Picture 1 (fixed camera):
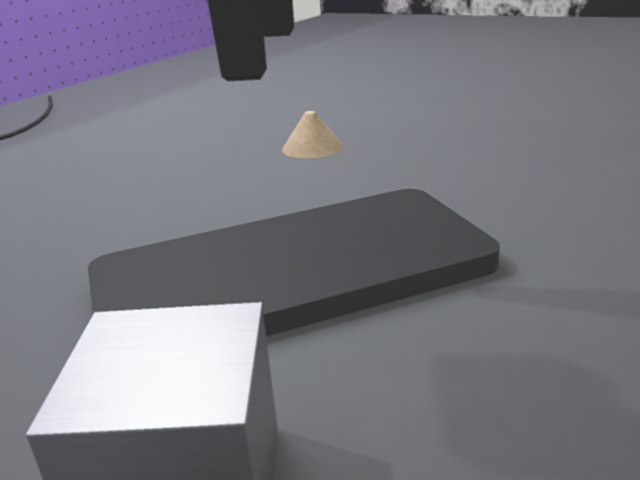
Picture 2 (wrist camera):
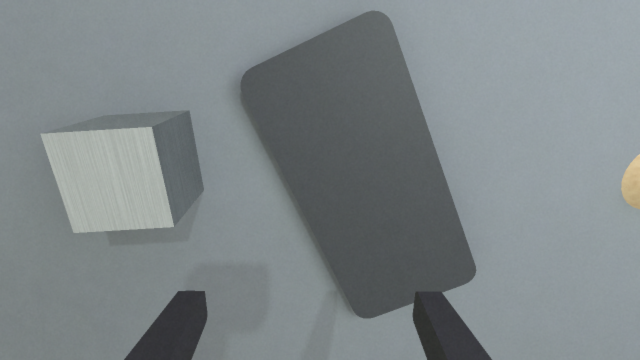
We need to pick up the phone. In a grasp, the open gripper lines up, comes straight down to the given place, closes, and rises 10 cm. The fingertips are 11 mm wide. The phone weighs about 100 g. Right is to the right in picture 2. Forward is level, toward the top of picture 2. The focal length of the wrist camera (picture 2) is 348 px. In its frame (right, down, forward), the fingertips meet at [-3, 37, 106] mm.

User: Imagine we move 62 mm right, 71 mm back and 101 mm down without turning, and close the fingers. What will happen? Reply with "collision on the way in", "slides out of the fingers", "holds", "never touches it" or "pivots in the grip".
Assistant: collision on the way in

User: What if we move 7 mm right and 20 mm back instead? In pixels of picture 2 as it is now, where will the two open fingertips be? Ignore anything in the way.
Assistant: [236, 352] and [430, 352]

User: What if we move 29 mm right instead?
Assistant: [303, 301] and [509, 302]

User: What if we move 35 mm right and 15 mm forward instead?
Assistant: [321, 259] and [536, 260]

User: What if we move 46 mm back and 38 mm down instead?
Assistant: [242, 330] and [382, 330]

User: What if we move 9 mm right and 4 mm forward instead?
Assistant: [234, 292] and [443, 293]

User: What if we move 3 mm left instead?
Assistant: [196, 303] and [403, 303]

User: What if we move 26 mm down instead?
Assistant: [226, 256] and [395, 257]

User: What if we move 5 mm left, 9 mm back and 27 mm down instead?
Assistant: [215, 276] and [379, 277]
